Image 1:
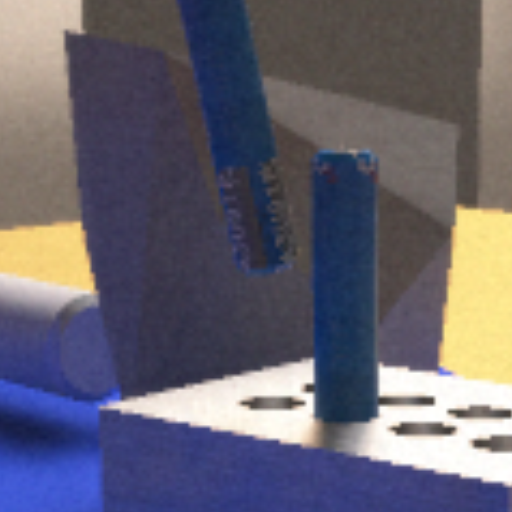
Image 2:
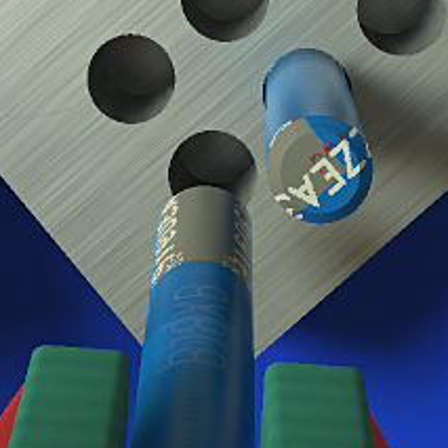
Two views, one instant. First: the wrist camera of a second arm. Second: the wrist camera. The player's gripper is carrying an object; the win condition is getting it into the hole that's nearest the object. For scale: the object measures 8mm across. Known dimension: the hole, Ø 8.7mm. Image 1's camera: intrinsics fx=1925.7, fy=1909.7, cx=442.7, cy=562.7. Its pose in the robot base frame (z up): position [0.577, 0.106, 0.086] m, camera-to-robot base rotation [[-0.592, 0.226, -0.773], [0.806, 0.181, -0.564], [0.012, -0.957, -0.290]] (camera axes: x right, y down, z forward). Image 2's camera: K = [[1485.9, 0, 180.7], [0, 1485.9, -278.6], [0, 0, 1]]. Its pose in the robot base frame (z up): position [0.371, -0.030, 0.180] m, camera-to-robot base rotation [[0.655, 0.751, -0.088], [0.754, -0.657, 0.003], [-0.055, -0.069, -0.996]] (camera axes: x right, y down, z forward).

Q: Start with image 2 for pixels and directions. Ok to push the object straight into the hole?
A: No. Tilt the object's rear end 11° up in the image, pivoting on its tip. Then guide it straight in.
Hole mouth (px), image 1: x=272, y=403
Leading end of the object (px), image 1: x=269, y=269
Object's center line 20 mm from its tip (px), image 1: x=235, y=111
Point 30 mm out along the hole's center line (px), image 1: x=269, y=168
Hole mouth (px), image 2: x=212, y=175
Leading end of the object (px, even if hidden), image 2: x=205, y=225
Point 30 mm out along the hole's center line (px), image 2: x=199, y=267
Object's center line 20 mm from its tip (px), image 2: x=198, y=355
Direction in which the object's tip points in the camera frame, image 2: [0.04, -0.13, 0.99]
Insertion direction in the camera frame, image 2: [0.06, 0.07, 1.00]
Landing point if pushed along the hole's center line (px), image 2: x=212, y=177
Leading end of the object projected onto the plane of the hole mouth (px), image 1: x=271, y=403

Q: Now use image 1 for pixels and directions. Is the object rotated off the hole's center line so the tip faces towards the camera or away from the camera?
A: Away

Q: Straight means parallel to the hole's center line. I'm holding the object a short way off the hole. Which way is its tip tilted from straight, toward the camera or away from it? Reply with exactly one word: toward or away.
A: away

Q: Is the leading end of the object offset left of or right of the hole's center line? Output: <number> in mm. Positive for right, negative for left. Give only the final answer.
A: 0

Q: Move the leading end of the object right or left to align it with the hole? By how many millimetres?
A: 0 mm
